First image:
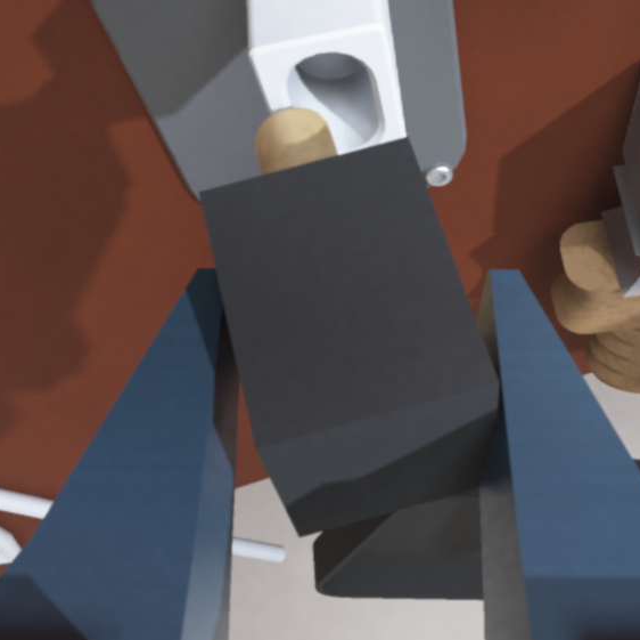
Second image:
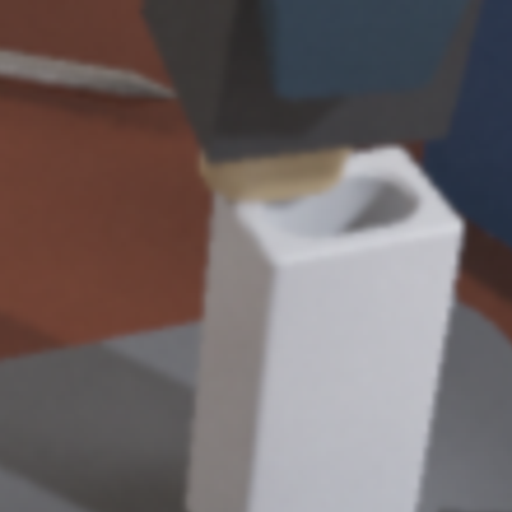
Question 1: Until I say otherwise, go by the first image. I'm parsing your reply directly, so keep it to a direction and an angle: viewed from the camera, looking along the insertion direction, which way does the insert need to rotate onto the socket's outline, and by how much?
counterclockwise 4°
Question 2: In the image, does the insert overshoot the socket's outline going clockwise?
Yes.
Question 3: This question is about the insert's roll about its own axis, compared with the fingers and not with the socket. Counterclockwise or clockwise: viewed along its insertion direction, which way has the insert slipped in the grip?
It has slipped counterclockwise in the grip.
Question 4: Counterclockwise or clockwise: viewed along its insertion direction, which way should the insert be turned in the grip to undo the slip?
It should be turned clockwise in the grip.
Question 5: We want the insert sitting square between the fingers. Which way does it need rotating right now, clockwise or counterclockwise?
It needs rotating clockwise, by 6°.
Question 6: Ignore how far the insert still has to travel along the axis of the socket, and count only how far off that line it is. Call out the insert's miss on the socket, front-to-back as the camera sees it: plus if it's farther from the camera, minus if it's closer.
+5.0 mm
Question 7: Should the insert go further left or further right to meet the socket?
right
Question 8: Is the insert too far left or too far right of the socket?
left
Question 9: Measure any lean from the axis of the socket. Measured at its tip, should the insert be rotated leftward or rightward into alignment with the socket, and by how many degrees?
Rightward, 9°
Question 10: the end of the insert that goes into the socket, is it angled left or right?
left
